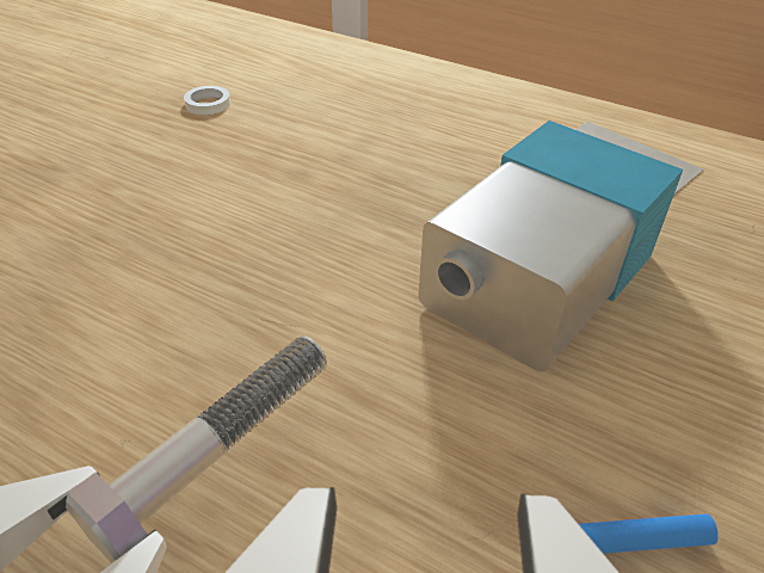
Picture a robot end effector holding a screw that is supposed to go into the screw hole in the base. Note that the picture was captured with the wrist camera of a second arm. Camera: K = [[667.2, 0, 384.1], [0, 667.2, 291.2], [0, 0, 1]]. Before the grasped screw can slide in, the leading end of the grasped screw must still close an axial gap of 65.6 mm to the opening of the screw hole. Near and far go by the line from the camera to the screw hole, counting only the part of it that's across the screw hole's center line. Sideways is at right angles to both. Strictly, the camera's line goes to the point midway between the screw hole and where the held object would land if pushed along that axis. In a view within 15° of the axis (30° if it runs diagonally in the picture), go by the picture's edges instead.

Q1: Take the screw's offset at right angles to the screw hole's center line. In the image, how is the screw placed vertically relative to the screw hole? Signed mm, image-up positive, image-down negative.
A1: +13.7 mm
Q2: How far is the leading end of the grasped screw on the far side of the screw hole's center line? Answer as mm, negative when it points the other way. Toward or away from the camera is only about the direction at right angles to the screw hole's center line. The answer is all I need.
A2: 10.8
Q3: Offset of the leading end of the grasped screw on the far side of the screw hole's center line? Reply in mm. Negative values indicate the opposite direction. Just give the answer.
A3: 10.8
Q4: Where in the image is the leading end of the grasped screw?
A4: (312, 352)
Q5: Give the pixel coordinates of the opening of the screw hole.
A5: (453, 279)
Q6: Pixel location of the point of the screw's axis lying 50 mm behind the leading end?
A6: (206, 438)
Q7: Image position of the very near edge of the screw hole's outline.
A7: (464, 271)
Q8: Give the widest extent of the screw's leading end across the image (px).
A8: 39 px
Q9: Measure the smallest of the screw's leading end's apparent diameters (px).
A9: 18 px
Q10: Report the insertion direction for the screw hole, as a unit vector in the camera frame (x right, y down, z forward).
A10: [0.64, -0.52, 0.57]
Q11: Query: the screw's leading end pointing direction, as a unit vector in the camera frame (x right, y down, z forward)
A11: [0.64, -0.52, 0.57]
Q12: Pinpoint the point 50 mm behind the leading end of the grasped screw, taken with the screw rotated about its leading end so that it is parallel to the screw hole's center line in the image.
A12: (206, 438)
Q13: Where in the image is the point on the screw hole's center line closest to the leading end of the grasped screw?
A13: (347, 372)
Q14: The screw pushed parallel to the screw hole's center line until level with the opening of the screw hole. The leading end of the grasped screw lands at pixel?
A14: (420, 264)
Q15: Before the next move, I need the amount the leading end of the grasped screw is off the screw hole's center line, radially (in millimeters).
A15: 17.5 mm
